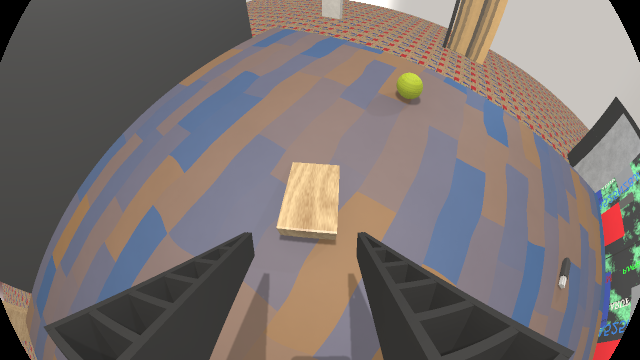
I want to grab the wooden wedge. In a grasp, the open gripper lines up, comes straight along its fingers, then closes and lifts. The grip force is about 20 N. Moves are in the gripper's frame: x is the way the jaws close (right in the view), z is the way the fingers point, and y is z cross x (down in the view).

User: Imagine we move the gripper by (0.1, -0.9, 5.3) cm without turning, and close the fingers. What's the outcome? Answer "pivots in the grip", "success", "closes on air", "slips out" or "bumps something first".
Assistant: closes on air

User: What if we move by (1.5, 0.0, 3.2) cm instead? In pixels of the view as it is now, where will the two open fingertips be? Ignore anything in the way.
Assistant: (283, 226) and (368, 225)
